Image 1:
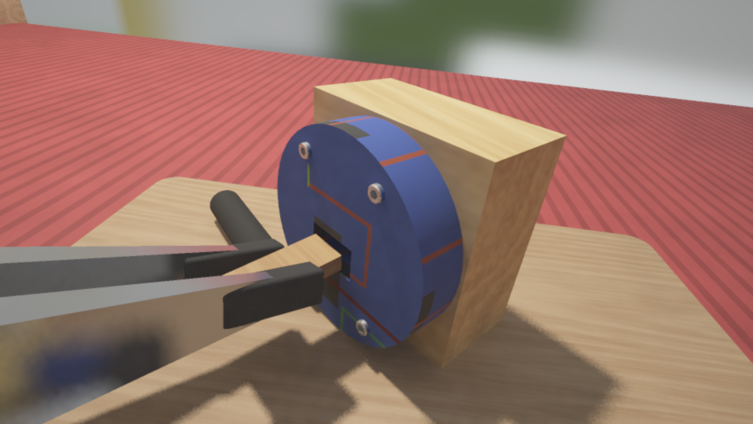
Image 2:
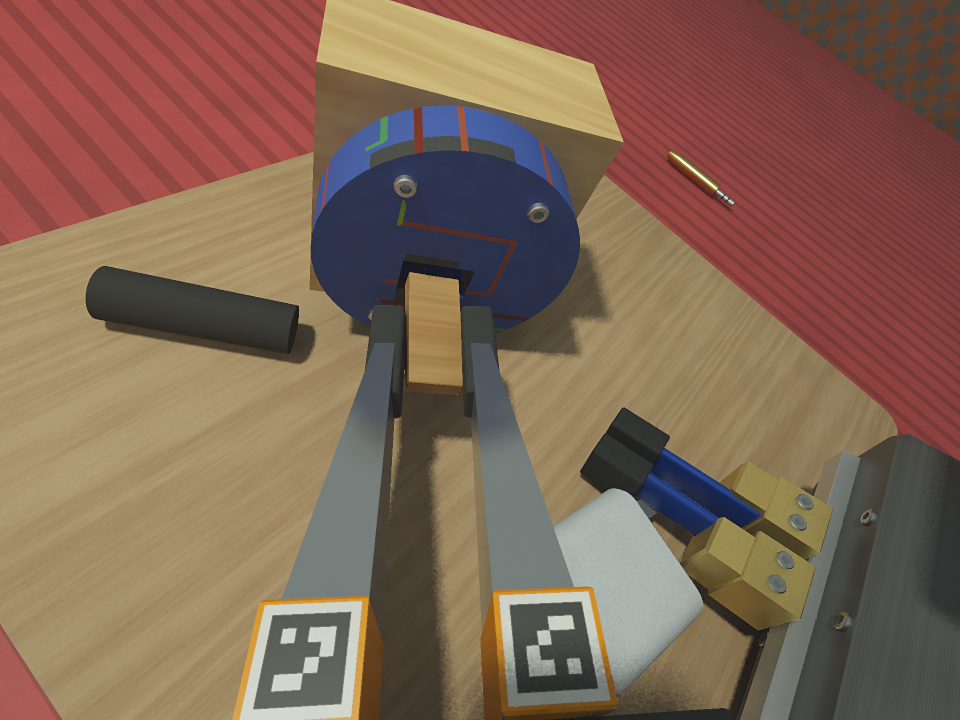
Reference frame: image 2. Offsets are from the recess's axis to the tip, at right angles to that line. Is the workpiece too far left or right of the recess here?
left
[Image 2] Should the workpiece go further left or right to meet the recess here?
right
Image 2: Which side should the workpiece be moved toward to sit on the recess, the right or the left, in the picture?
right
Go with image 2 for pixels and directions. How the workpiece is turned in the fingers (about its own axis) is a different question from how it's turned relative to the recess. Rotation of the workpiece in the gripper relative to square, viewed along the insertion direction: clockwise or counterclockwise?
Clockwise
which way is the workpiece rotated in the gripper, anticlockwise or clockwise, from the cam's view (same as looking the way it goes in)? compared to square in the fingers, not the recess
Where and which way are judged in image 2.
clockwise
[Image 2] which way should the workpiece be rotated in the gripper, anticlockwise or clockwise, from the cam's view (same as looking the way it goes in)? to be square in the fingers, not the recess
anticlockwise
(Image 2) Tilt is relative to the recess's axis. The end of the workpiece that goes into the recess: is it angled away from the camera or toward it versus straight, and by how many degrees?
Toward the camera, 3°
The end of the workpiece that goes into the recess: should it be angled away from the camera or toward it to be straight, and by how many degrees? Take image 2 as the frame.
Away from the camera, 3°
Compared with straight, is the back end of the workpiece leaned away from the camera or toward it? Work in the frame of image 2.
Away from the camera
